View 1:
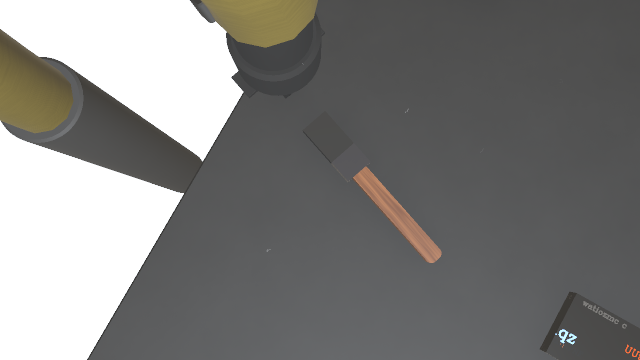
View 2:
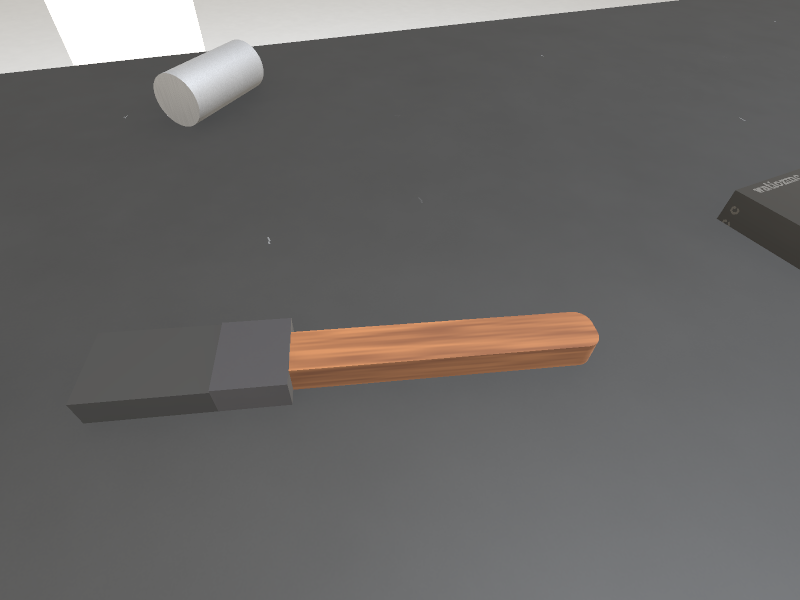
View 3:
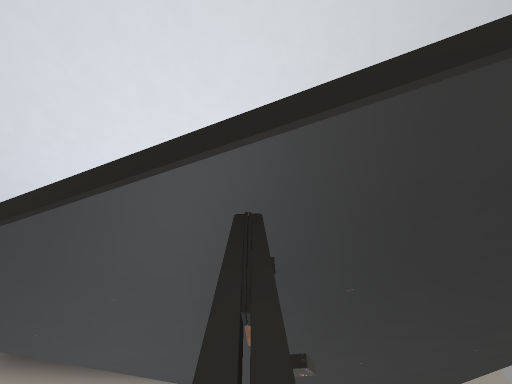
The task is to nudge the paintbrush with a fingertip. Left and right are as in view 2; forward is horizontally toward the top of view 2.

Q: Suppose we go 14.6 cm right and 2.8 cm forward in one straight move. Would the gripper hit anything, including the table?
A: Yes
